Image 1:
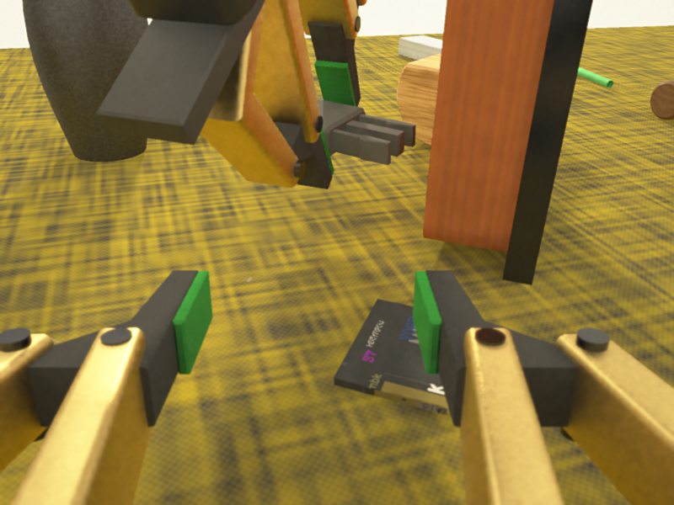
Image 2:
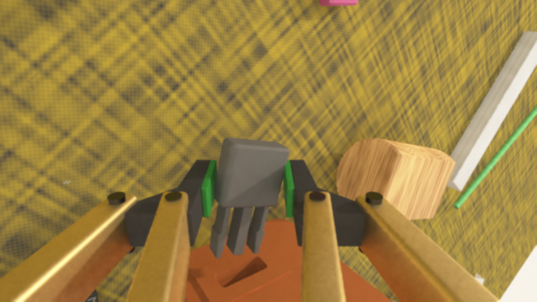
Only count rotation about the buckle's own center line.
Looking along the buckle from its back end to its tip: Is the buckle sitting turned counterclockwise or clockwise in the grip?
counterclockwise
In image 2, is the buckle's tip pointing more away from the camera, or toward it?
away
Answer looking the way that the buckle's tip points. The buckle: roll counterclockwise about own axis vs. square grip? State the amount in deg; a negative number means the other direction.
29.5
